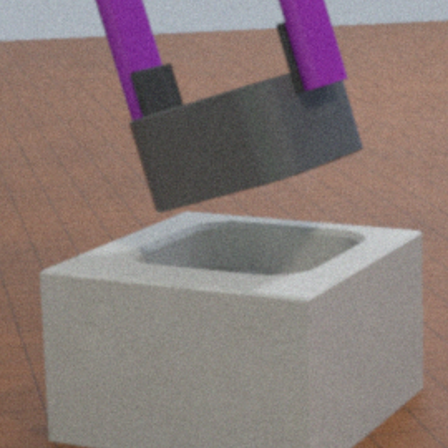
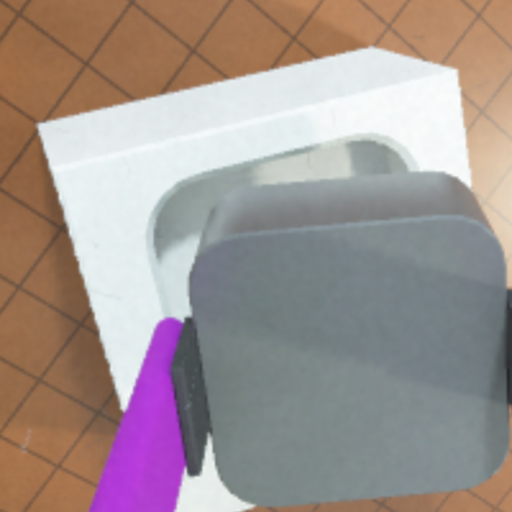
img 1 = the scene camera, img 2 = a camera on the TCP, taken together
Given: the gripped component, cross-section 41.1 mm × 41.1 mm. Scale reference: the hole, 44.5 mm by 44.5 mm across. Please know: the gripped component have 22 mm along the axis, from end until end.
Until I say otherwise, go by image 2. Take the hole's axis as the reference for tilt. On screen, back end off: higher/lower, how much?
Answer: Lower, 3°
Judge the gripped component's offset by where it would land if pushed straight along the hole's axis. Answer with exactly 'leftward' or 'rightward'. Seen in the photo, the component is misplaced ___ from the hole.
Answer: rightward
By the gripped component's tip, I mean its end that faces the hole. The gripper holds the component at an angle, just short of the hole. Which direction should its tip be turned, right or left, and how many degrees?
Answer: Left, 17 degrees
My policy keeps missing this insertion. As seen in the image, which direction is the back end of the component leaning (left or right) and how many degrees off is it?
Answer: Left, 17 degrees
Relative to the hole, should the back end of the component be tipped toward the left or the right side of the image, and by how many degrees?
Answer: Toward the right side, 17 degrees
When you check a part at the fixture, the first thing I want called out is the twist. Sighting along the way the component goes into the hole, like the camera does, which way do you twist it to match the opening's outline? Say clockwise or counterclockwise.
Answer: counterclockwise
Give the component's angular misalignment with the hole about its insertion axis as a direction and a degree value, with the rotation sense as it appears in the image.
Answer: clockwise 5 deg
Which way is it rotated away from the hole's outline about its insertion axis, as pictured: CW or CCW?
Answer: CW
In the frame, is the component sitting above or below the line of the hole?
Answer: Above
